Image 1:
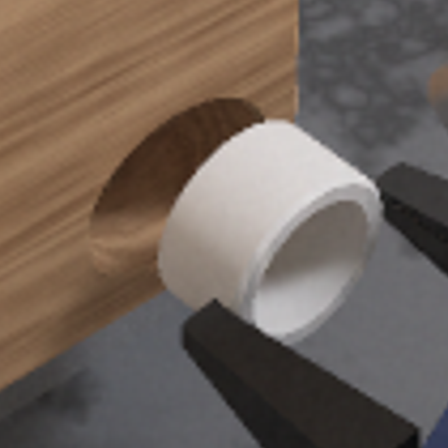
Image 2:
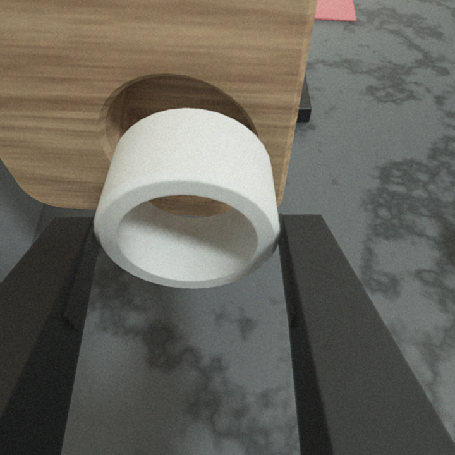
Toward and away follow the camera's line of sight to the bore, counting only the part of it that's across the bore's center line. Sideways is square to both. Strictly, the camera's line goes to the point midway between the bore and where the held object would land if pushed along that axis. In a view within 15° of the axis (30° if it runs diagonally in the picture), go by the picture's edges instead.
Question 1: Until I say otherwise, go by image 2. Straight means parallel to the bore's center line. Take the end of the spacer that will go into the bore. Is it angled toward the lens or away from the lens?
Away from the lens
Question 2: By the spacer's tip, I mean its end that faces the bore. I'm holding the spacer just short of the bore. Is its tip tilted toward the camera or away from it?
Away from the camera.
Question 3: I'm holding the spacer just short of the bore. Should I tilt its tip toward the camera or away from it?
Toward the camera.
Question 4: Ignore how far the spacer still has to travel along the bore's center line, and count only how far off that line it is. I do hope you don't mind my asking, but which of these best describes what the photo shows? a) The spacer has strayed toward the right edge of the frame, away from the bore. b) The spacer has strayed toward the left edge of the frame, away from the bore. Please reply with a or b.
a
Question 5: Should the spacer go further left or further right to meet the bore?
left
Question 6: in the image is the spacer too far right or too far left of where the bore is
too far right
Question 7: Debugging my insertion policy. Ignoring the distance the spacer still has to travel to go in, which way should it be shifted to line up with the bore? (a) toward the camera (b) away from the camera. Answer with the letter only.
b
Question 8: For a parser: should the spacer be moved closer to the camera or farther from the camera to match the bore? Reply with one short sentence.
It should be moved farther from the camera.
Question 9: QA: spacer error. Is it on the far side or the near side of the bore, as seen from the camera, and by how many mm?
Near side, 1.2 mm
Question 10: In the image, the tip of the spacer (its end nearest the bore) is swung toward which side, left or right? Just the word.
left
